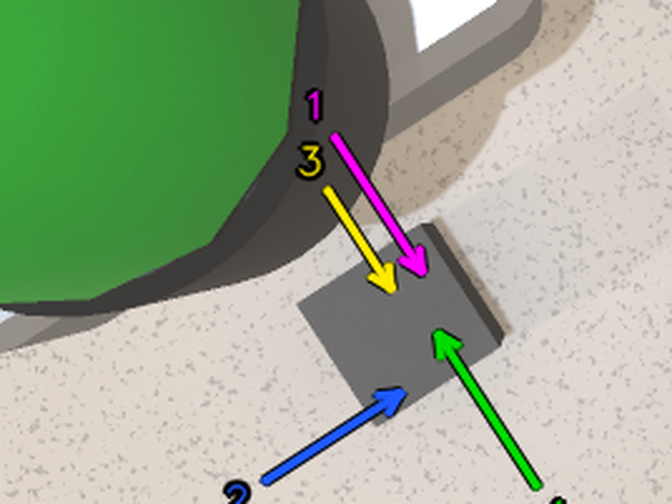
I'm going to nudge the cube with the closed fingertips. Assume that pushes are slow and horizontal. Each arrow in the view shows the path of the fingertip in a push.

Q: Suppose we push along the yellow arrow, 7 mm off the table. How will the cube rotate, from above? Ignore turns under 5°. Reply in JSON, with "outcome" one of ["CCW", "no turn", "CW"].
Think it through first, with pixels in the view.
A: The push goes from (327, 190) to (391, 288).
In the view, it goes mostly down.
The center of mass is at (406, 319). Projected to the push's height, it's at (410, 316).
The push's line passes through the center of mass.
Pushing down, through the center of mass, slides it with almost no turn.
Answer: {"outcome": "no turn"}
